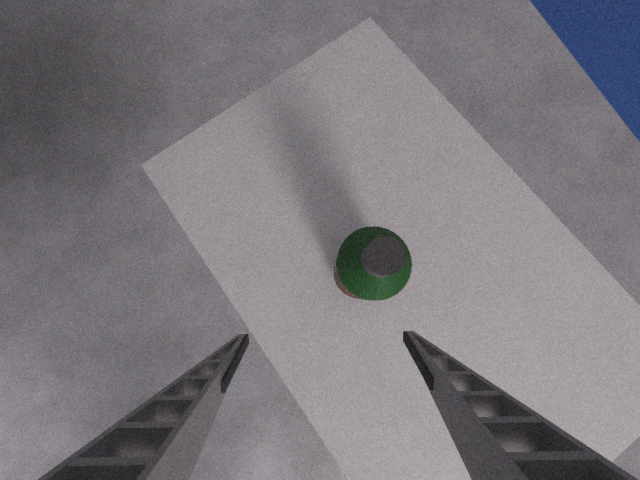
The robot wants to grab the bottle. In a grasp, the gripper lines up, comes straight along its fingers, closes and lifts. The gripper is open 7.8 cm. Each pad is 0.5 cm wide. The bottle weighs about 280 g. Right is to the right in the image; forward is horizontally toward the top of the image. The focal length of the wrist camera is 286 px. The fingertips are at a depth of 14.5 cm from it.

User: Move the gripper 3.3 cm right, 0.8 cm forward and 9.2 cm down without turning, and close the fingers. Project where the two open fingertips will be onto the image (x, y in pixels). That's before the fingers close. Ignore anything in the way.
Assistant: (318, 311) and (413, 309)

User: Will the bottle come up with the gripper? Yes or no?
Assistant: No

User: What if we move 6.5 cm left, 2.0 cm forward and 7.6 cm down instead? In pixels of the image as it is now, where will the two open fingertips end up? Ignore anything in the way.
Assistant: (193, 296) and (292, 294)

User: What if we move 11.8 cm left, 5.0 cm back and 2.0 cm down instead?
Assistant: (42, 427) and (182, 425)
